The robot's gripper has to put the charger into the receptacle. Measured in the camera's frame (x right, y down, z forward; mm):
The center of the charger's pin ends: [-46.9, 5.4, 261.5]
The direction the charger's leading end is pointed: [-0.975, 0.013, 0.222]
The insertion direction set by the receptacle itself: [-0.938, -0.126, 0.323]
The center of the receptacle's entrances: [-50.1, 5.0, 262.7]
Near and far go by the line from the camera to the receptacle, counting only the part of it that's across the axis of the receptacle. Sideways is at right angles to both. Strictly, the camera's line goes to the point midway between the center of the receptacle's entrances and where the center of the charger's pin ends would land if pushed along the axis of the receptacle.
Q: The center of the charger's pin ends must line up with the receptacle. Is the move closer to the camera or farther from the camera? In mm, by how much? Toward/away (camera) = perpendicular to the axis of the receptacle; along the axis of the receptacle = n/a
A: farther, 0.1 mm
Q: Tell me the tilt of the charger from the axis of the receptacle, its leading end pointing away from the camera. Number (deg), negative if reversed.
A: -5
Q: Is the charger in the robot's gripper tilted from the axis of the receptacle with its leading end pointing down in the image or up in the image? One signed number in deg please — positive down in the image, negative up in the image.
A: 8
